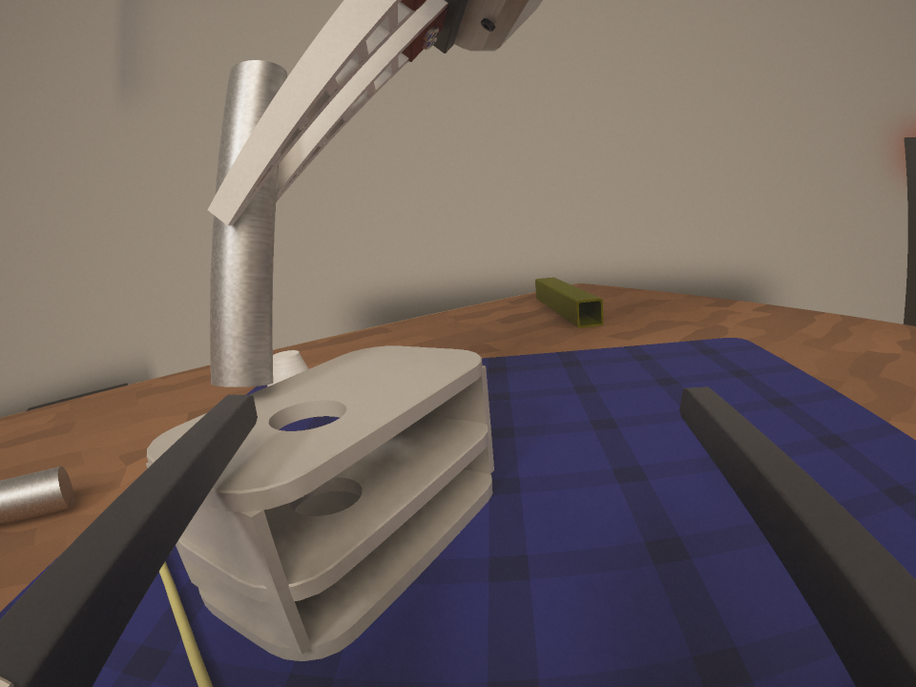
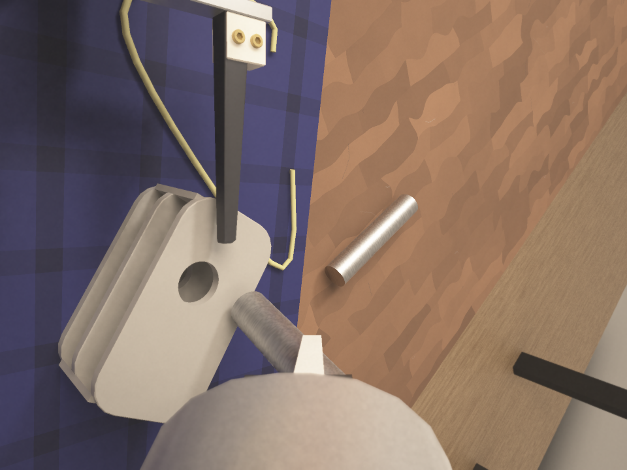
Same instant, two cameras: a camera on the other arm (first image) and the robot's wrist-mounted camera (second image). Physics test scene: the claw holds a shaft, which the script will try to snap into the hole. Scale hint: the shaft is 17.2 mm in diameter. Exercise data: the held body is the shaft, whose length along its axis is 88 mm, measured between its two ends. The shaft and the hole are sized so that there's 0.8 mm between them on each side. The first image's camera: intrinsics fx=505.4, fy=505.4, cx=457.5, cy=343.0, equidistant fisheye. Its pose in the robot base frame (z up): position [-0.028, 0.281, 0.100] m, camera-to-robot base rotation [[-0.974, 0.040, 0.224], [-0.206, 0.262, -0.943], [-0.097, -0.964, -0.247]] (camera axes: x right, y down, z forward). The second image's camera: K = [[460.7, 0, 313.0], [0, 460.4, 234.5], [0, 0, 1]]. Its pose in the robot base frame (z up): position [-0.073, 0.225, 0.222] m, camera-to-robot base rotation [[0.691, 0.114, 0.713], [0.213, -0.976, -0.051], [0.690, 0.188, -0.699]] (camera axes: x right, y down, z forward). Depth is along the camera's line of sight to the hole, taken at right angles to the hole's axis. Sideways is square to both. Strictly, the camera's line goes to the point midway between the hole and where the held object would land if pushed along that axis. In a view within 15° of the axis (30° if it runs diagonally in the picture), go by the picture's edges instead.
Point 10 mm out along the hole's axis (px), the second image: (212, 290)
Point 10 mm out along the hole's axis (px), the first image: (299, 374)

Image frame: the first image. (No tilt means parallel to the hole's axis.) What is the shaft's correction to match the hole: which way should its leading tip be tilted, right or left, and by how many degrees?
Right, 10 degrees

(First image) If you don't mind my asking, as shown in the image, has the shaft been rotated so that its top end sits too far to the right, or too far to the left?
Its top end sits 10° too far to the right.
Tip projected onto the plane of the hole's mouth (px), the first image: (245, 399)
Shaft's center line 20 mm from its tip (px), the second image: (271, 332)

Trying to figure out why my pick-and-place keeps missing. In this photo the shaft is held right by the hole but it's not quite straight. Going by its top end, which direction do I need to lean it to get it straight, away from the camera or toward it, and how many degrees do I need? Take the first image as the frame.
Toward the camera, 9°

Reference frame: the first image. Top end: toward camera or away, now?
away
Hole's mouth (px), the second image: (199, 283)

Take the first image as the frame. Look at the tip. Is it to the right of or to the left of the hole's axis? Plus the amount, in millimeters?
14.6 mm left
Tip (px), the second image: (248, 308)
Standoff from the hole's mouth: 4.8 mm
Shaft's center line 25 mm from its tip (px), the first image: (241, 289)
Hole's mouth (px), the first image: (307, 414)

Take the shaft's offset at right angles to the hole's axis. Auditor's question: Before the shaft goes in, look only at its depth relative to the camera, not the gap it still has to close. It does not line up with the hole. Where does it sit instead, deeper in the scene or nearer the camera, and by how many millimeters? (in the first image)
Deeper in the scene, 21.9 mm

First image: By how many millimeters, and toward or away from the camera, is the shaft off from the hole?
21.9 mm away from the camera.
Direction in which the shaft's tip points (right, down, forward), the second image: [-0.59, -0.40, 0.71]
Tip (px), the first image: (242, 383)
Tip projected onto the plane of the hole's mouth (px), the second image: (242, 305)

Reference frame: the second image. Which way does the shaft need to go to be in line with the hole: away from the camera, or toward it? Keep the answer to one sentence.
It needs to go toward the camera.

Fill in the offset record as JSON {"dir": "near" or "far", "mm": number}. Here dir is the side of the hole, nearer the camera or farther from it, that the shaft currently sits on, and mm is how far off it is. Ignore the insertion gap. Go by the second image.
{"dir": "far", "mm": 26.3}
